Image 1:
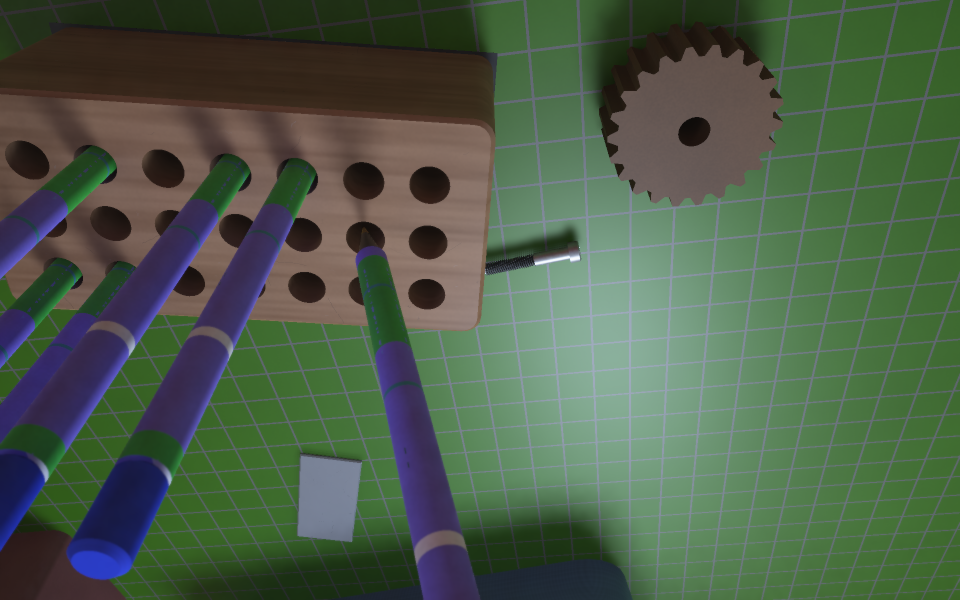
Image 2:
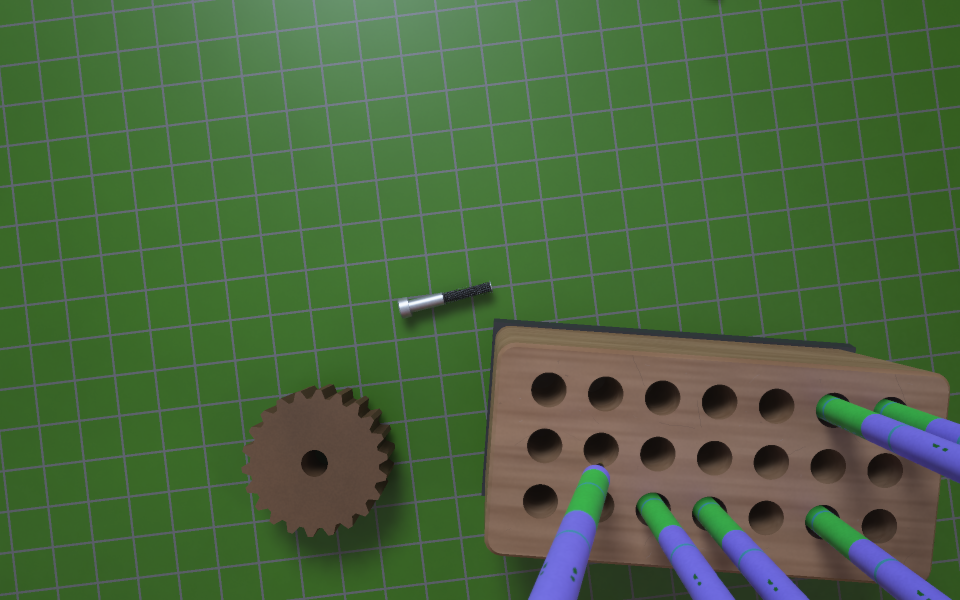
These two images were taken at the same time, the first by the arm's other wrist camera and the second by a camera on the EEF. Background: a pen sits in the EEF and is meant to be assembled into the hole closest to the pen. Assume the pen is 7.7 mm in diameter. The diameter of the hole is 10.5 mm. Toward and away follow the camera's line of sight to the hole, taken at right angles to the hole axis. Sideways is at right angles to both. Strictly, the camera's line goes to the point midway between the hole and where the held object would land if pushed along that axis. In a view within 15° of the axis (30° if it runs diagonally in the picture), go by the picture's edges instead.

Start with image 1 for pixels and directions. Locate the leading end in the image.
[363, 228]

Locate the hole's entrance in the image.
[365, 238]

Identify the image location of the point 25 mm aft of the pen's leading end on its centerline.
[375, 279]

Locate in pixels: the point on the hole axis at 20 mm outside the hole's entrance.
[354, 279]

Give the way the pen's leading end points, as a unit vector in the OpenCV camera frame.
[-0.24, -0.56, 0.79]

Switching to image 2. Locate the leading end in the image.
[601, 463]

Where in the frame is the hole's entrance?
[601, 450]

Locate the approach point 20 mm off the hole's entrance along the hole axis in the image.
[613, 469]

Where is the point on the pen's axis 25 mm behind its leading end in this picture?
[592, 488]

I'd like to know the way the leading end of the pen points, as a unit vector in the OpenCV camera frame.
[0.26, -0.04, 0.97]

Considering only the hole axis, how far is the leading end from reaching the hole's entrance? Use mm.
1.2 mm

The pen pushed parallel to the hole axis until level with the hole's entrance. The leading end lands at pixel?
[600, 462]

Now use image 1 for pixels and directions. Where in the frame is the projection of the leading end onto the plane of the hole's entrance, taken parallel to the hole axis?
[364, 226]

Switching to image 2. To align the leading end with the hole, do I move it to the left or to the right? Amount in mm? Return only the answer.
right, 2.0 mm

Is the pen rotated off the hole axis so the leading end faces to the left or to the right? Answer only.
right

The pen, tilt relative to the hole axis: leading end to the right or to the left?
right

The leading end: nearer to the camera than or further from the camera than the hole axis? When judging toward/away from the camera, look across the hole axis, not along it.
further

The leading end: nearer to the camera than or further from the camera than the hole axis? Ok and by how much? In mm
further, 3.2 mm

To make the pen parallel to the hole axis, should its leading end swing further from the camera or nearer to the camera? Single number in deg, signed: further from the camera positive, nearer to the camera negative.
-8

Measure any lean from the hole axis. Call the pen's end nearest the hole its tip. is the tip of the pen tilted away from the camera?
yes
